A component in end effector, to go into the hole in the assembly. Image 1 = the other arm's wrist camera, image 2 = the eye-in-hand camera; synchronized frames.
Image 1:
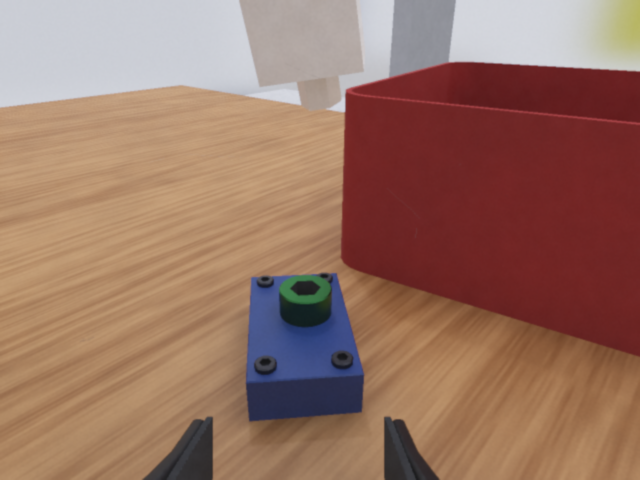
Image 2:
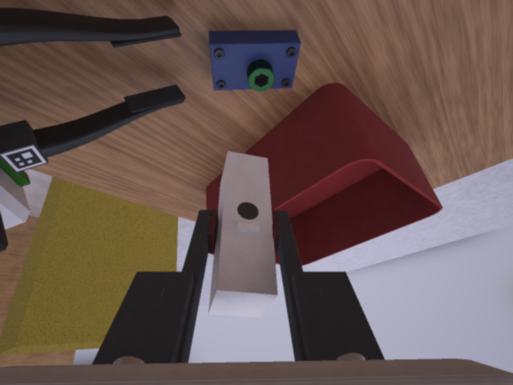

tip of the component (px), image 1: (321, 103)
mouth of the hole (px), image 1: (305, 287)
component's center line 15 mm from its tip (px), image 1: (310, 36)
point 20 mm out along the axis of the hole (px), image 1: (304, 233)
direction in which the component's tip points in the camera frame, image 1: [0.17, 0.82, 0.55]
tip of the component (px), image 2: (243, 160)
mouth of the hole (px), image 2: (261, 80)
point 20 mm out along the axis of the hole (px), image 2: (265, 101)
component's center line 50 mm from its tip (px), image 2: (241, 240)
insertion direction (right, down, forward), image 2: [-0.12, -0.85, 0.52]
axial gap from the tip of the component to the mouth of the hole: 62.5 mm
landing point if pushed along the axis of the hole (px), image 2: (233, 85)
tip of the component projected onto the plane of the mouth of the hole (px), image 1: (320, 319)

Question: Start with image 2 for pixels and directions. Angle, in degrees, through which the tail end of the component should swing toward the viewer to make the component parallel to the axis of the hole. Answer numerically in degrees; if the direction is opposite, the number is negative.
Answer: -12

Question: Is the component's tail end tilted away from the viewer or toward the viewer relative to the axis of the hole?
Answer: toward

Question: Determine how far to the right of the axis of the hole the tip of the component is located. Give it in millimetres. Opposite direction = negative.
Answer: -18.3

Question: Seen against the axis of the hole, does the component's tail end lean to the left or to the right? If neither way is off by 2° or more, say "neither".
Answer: left

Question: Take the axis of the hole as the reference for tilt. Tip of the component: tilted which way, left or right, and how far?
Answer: 4° to the right

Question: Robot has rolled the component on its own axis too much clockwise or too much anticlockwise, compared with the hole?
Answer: clockwise

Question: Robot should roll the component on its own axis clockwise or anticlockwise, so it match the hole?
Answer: anticlockwise
